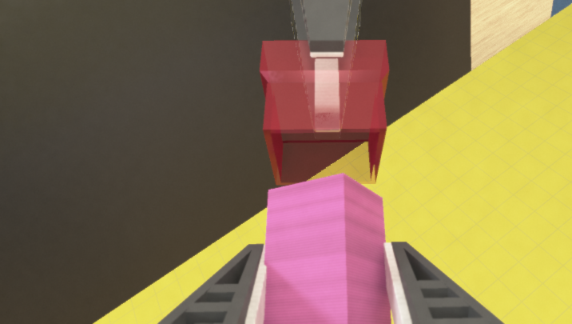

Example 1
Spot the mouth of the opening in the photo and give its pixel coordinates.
[325, 159]
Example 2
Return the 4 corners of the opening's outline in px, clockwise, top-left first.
[270, 133], [379, 132], [370, 181], [281, 182]
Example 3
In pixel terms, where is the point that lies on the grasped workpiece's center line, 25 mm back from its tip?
[328, 317]
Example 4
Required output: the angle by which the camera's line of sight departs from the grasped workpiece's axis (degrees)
71.5°
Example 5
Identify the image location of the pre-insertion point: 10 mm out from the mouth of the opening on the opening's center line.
[326, 203]
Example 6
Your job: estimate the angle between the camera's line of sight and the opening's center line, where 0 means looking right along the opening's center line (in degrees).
60.3°
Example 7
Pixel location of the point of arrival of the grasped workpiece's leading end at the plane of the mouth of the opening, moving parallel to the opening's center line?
[327, 176]
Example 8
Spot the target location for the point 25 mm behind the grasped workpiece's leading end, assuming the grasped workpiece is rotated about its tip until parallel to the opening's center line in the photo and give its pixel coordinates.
[328, 315]
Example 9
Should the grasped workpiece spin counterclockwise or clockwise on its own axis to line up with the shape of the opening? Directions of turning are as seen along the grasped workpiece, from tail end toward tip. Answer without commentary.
Clockwise
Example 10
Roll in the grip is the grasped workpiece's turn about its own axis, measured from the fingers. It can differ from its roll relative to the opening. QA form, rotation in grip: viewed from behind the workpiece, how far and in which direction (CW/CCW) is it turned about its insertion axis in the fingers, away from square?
31.0° CCW
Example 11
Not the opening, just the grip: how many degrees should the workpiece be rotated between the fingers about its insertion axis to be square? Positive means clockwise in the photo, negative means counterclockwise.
31.0°
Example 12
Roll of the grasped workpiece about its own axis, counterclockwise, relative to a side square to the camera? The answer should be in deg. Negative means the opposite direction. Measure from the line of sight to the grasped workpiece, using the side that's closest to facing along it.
30.9
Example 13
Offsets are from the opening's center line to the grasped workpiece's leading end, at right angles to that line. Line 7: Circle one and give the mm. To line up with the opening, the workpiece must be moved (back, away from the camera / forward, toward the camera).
Forward, toward the camera, 7.4 mm
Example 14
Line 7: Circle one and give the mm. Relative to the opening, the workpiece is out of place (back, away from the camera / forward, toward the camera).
Back, away from the camera, 7.4 mm
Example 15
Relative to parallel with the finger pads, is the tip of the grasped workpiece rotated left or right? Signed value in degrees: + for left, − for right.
0.0
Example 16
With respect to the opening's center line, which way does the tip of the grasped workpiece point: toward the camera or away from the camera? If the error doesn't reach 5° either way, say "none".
Toward
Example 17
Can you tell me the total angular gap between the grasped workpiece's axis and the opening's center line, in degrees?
6.6°
